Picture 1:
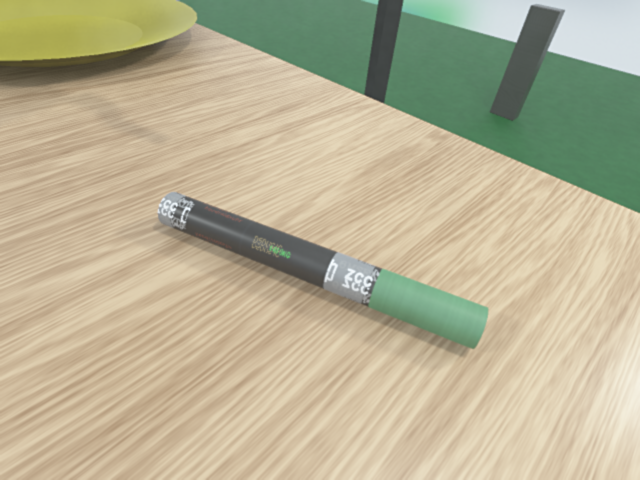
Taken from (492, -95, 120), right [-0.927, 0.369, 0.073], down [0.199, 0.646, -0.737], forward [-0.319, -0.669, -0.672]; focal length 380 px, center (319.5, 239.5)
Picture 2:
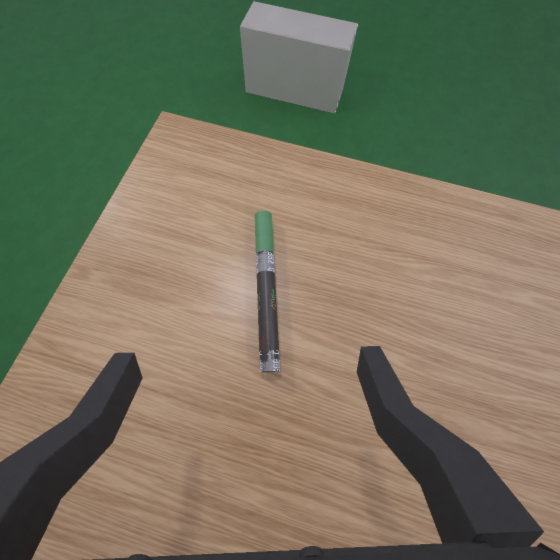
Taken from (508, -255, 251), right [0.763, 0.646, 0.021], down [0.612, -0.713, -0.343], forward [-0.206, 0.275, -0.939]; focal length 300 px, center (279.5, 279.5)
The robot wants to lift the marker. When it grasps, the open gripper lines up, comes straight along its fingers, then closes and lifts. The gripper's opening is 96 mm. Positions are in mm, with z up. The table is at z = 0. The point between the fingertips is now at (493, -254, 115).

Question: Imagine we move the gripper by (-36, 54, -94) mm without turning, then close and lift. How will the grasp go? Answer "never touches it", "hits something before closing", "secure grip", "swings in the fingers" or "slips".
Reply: slips

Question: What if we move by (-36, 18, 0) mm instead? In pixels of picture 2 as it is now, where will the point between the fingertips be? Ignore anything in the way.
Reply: (218, 283)

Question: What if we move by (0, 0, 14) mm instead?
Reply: (248, 359)

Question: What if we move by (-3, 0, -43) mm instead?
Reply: (251, 365)

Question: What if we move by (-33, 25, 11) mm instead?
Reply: (231, 267)

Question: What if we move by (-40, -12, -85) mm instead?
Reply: (206, 348)

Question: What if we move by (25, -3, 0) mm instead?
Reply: (290, 408)

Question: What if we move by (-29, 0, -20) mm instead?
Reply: (211, 328)

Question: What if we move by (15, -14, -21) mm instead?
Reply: (255, 410)
